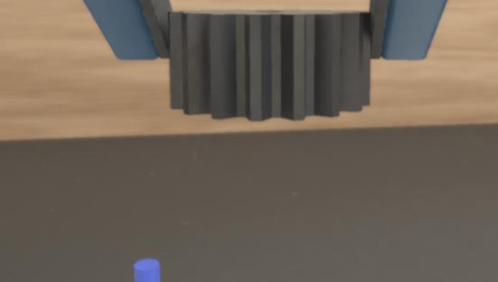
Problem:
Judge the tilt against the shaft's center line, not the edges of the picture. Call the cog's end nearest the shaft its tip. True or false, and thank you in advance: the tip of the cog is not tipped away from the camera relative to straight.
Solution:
True
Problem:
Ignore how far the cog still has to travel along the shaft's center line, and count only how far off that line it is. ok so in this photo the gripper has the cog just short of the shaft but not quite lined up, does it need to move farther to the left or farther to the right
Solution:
farther to the left
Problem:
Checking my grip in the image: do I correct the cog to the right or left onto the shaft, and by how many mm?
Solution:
Left, 26.7 mm
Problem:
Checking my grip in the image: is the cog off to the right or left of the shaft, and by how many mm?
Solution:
Right, 26.7 mm
